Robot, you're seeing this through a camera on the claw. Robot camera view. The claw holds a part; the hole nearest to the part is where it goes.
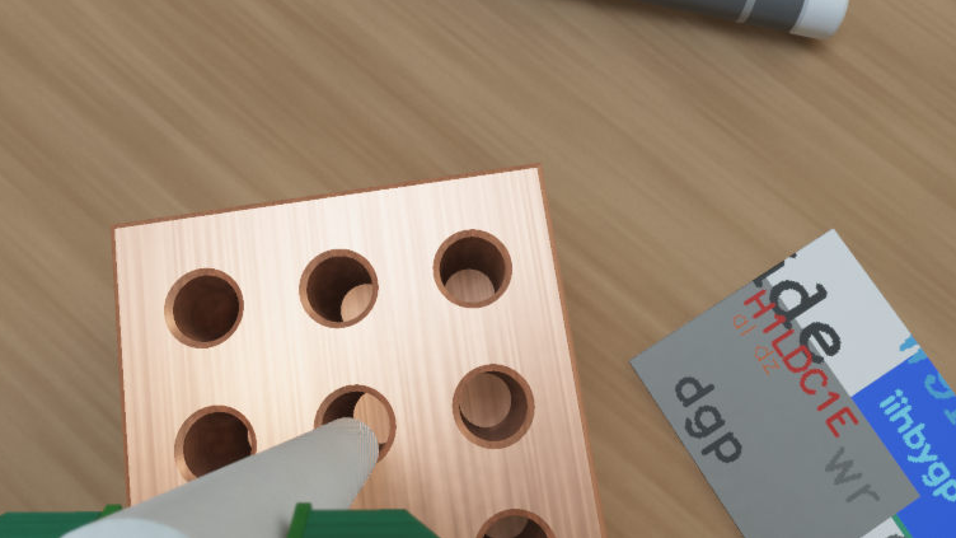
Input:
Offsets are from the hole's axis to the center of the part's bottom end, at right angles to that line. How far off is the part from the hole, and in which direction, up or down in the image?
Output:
2.9 mm down
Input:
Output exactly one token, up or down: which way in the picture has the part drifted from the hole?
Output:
down
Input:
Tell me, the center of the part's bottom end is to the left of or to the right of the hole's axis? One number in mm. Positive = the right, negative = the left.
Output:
-0.3
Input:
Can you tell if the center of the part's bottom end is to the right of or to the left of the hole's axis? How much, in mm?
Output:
Left, 0.3 mm
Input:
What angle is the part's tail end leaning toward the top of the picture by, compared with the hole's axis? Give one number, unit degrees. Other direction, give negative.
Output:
0
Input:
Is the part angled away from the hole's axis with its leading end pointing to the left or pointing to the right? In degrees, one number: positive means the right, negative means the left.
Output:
-2
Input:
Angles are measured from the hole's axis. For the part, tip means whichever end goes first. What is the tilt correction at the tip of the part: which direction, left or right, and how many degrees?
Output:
Right, 2°
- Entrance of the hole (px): (354, 426)
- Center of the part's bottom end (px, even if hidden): (346, 450)
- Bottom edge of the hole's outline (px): (354, 463)
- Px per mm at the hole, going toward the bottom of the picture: 7.1
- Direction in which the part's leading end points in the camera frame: [-0.02, 0.22, 0.98]
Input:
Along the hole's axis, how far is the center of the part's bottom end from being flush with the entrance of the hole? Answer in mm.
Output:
Unclear when looking along the axis: about 3 to 17 mm. A side view would settle it.
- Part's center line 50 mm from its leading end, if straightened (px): (266, 501)
